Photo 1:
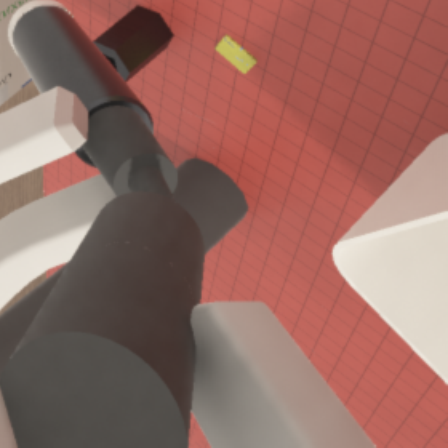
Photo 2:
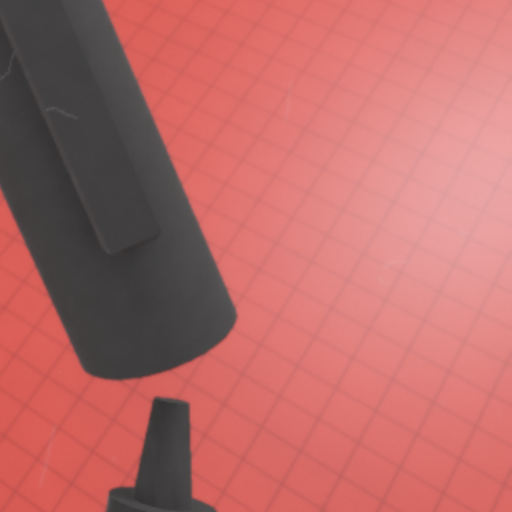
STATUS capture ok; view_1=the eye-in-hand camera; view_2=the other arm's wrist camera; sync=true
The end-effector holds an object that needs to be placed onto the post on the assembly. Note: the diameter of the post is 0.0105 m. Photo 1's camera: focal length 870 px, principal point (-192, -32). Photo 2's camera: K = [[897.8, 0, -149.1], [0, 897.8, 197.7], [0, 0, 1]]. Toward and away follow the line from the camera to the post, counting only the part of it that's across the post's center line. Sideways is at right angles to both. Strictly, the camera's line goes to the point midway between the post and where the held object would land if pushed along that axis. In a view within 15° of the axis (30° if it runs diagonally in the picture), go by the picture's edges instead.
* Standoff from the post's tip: 6 mm
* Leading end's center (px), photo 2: (157, 340)
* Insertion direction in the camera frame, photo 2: [-0.11, 0.99, -0.04]
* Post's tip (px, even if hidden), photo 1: (171, 218)
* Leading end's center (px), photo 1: (146, 244)
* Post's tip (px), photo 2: (171, 400)
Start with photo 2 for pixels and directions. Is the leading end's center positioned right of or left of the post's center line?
Left
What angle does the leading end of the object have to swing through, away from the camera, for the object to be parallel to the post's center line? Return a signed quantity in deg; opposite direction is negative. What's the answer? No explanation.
-21
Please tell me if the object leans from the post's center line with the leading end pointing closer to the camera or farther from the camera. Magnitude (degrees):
21° farther
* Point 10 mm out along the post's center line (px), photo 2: (181, 291)
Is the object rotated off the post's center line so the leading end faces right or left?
Right
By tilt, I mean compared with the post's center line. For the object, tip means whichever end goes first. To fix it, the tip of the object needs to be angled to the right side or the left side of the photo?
It needs to be angled to the left side.
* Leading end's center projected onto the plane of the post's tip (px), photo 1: (131, 219)
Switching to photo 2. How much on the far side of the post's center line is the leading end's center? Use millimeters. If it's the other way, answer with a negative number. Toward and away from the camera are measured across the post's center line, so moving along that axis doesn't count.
-5
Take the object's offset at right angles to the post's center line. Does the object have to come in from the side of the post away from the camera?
No
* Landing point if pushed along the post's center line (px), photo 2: (151, 405)
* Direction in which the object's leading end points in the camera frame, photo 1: [0.43, 0.04, 0.90]
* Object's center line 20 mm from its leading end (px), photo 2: (65, 132)
